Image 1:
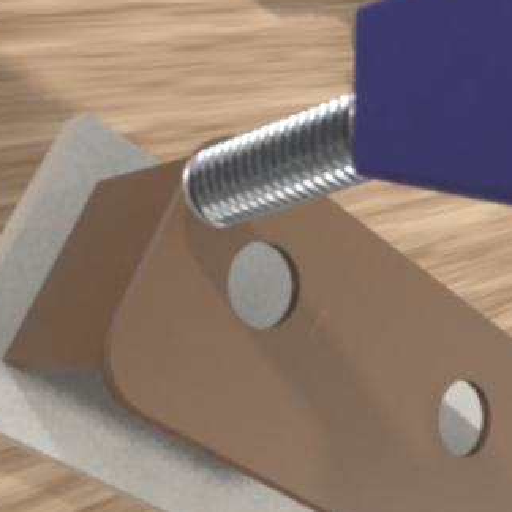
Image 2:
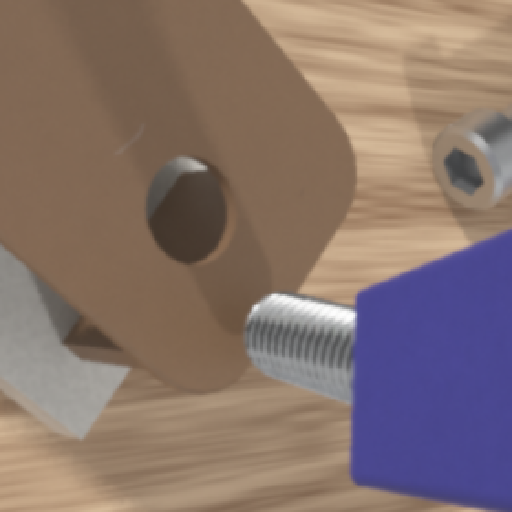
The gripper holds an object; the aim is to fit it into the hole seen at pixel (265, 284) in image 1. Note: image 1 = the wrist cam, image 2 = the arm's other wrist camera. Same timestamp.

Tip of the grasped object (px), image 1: (212, 188)
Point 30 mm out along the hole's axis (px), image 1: (474, 264)
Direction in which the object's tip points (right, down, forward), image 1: [-0.75, 0.23, 0.62]
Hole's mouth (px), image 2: (192, 211)
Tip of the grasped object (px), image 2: (280, 334)
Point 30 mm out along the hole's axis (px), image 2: (429, 201)
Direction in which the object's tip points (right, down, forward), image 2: [-0.57, -0.24, 0.79]
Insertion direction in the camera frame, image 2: [-0.67, -0.14, 0.73]
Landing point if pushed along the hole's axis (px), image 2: (257, 332)
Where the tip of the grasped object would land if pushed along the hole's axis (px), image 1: (193, 193)
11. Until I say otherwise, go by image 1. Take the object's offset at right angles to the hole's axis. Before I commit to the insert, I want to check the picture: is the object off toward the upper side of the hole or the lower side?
It's off toward the upper side in the picture.
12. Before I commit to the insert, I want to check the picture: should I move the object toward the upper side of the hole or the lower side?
Move it toward the lower side in the picture.
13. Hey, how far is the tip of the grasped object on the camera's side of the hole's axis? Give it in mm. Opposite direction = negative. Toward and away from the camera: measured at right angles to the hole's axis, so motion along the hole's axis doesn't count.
7
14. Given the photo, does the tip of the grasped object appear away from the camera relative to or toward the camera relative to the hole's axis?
Toward
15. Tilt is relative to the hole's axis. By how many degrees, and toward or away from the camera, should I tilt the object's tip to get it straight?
7 degrees, away from the camera.
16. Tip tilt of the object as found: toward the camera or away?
As found, the tip is tilted 7° toward the camera.
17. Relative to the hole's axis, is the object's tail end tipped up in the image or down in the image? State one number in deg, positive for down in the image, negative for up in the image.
-5
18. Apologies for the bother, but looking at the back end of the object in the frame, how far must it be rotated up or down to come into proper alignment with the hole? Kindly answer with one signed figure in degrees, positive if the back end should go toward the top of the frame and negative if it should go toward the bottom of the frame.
-5°
